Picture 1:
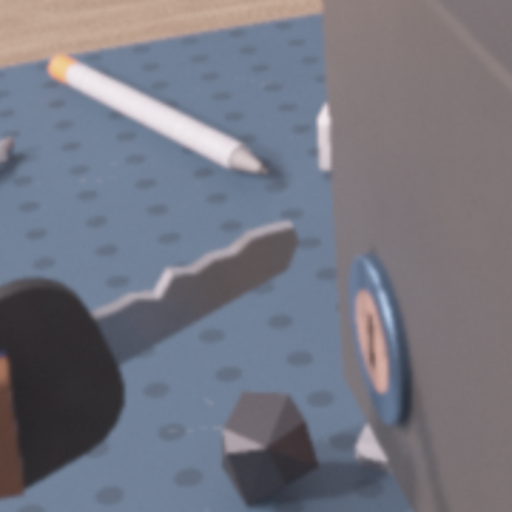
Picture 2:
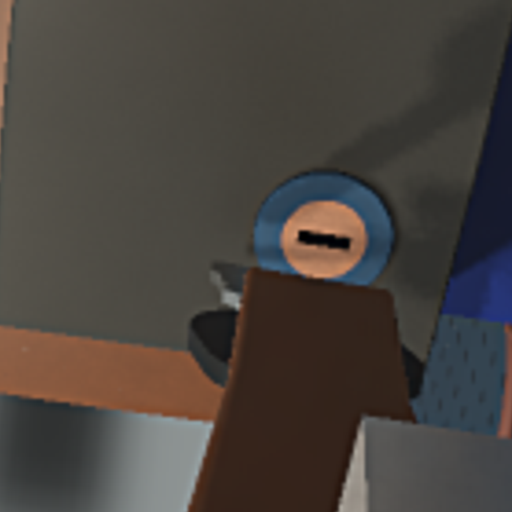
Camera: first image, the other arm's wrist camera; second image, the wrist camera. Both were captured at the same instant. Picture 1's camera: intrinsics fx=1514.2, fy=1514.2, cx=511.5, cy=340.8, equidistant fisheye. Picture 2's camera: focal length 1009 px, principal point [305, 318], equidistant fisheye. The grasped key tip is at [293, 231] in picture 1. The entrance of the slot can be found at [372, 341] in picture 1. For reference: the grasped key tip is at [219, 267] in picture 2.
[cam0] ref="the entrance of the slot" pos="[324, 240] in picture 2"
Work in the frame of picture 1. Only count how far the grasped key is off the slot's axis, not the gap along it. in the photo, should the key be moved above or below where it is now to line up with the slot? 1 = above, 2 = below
2
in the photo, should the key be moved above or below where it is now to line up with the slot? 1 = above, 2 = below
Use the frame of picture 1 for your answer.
2
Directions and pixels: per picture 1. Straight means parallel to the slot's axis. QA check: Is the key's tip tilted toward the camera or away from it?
The tip is tilted 2° away from the camera.
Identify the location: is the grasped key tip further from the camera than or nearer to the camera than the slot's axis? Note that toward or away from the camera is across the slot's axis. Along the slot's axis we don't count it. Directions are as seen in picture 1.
nearer
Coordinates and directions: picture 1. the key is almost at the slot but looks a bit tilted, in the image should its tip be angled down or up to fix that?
its tip should be angled down.
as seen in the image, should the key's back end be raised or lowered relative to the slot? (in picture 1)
it should be raised.
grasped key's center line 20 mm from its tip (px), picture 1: [165, 303]
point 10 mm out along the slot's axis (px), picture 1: [303, 355]
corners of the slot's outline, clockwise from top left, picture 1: [368, 308], [373, 317], [376, 373], [370, 364]
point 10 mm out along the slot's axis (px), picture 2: [327, 263]
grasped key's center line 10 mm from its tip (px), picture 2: [235, 283]
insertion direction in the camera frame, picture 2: [-0.04, -0.45, 0.89]
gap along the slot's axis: 9.2 mm
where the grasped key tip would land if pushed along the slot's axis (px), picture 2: [221, 246]
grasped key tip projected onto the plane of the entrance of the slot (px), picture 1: [358, 219]
